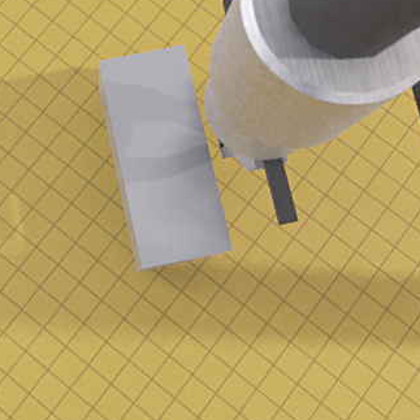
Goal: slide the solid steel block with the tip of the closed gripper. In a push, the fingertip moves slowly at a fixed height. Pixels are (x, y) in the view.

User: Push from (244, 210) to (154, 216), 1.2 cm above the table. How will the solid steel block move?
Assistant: It slides, and turns clockwise by about 25° (seen from above).

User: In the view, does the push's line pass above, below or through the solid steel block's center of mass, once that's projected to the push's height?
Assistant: Below it
